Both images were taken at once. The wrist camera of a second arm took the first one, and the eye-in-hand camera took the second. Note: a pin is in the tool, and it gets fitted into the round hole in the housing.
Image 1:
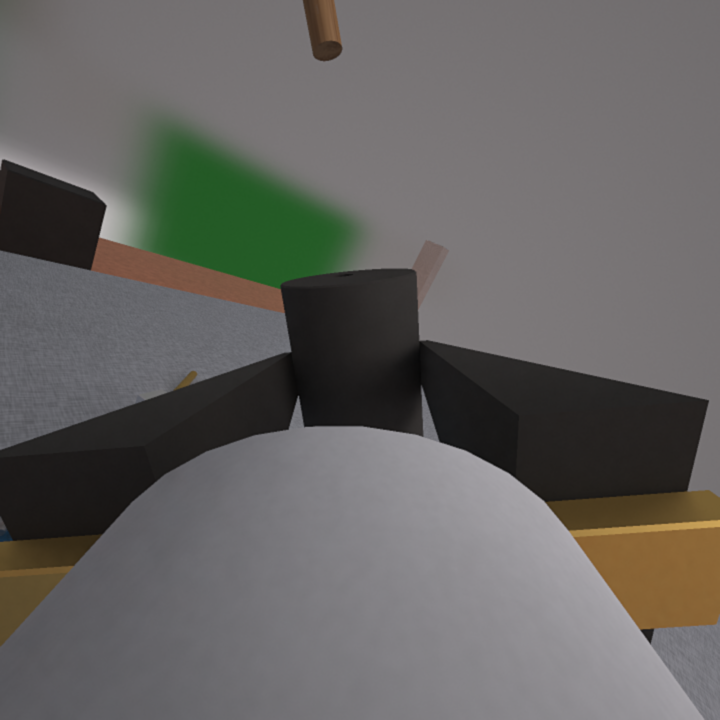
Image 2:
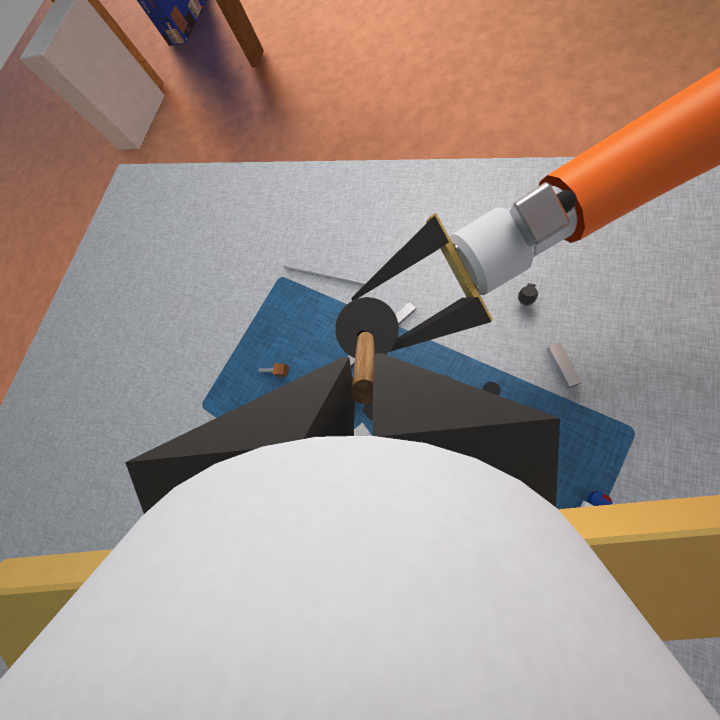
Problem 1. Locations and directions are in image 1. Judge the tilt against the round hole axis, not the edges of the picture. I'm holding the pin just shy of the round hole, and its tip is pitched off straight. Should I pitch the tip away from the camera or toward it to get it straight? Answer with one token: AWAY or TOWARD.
AWAY
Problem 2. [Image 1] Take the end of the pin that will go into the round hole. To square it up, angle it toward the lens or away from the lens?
Away from the lens
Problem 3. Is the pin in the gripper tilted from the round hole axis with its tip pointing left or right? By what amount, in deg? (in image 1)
Right, 5.0°
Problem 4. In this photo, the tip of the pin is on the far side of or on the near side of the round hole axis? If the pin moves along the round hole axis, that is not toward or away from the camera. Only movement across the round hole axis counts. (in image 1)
Near side
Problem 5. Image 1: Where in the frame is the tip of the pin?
(327, 51)
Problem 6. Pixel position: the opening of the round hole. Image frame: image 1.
(340, 275)
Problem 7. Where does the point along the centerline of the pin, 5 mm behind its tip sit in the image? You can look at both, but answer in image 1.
(324, 32)
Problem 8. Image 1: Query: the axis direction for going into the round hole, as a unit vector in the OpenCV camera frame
[0.09, 0.94, 0.32]
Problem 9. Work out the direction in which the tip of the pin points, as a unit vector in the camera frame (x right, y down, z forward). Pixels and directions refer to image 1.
[0.19, 0.96, 0.22]
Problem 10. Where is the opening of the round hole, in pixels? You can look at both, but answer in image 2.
(363, 336)
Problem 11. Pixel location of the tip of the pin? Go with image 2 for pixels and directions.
(365, 339)
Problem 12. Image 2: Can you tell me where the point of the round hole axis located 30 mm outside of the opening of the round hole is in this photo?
(364, 340)
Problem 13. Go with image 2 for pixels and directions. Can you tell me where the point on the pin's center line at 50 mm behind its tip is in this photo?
(364, 366)
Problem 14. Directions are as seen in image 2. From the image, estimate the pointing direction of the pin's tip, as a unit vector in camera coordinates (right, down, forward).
[0.01, -0.29, 0.96]
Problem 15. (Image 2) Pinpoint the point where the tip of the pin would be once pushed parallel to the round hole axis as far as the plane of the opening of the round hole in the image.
(362, 331)
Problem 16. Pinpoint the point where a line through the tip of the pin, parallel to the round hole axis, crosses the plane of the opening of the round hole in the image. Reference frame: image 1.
(350, 275)
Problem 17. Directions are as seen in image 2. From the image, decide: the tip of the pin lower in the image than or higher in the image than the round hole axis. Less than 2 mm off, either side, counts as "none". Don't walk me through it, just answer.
Higher
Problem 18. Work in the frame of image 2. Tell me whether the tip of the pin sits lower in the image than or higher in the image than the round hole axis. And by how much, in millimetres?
Higher, 4.4 mm
